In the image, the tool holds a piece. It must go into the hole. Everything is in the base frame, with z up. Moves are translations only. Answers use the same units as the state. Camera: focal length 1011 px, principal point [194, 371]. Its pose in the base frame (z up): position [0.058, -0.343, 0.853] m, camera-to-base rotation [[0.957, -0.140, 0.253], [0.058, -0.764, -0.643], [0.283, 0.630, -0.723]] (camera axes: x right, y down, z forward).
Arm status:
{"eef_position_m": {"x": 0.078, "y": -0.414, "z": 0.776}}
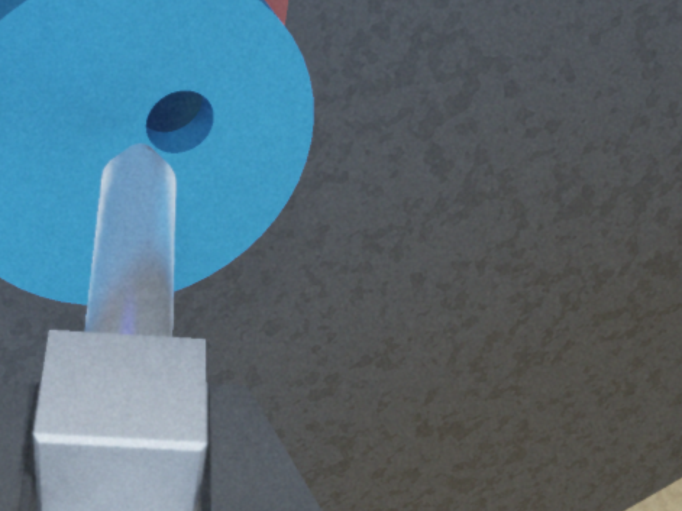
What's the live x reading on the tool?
0.078 m

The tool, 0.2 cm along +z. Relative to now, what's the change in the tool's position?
{"x": 0.000, "y": 0.000, "z": 0.002}

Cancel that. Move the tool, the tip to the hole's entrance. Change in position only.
{"x": 0.008, "y": 0.001, "z": -0.007}
